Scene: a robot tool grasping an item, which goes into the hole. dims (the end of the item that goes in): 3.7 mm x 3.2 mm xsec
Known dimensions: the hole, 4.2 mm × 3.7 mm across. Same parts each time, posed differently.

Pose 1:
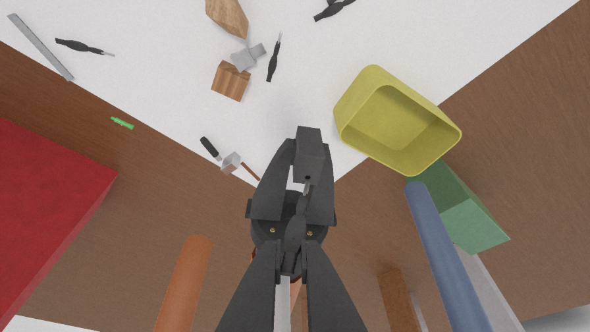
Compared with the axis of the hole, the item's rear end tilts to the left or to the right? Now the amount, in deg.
left, 11 deg
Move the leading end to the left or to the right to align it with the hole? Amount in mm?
right, 0.3 mm
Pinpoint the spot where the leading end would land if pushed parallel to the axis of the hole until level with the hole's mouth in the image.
(307, 179)
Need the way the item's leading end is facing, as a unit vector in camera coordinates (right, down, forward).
[0.19, -0.58, 0.79]

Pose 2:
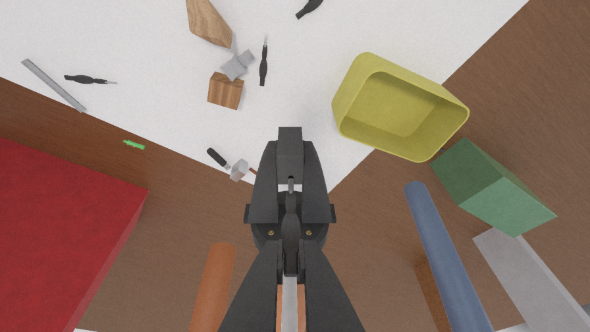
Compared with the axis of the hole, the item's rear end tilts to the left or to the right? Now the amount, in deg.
0 deg
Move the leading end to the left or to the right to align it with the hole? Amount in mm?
0.0 mm
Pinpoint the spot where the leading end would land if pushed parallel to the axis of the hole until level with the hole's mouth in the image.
(290, 177)
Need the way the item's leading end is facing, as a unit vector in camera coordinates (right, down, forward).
[-0.01, -0.62, 0.78]
